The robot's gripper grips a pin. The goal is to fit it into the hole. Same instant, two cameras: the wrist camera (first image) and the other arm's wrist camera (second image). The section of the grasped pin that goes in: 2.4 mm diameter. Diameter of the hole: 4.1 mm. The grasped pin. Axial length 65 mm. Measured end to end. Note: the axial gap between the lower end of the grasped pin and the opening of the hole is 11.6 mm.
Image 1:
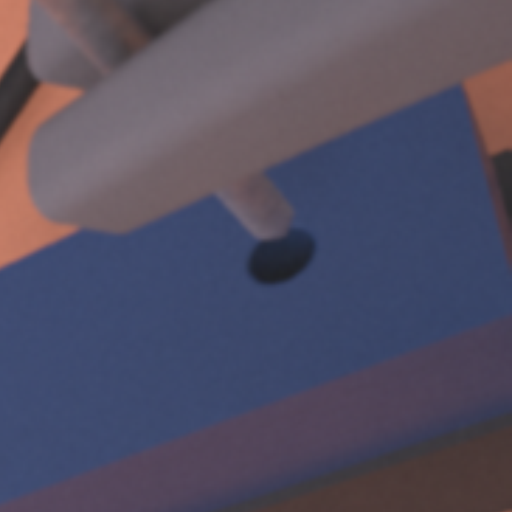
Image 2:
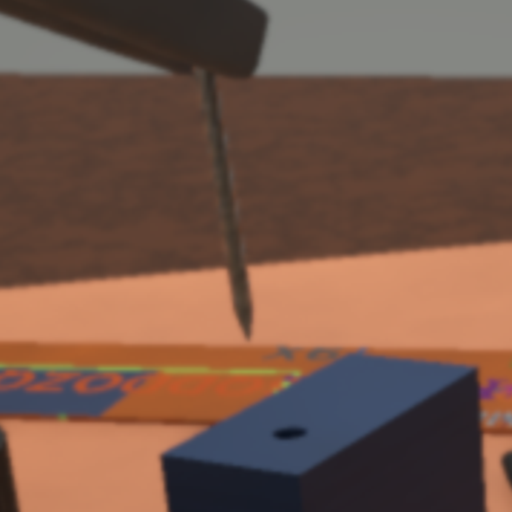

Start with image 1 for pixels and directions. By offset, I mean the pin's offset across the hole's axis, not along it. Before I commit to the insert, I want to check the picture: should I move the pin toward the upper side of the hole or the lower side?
Move it toward the upper side in the picture.
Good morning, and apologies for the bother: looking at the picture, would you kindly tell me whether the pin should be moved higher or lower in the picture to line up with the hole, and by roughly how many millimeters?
Higher, by 3.0 mm
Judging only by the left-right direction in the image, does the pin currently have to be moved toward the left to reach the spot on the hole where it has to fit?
Yes
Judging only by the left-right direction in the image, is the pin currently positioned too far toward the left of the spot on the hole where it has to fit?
No
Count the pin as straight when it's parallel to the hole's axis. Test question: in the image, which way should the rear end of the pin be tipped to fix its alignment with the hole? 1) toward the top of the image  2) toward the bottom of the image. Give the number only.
1
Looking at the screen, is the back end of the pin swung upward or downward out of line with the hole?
downward
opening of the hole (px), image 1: [280, 254]
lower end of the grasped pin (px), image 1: [283, 233]
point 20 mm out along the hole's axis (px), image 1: [213, 159]
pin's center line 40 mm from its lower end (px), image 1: [110, 34]
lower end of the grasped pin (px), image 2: [248, 341]
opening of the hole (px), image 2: [289, 433]
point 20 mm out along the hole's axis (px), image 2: [272, 269]
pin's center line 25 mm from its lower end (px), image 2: [213, 124]
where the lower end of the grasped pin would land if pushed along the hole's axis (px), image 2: [259, 434]
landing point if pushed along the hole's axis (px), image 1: [317, 284]
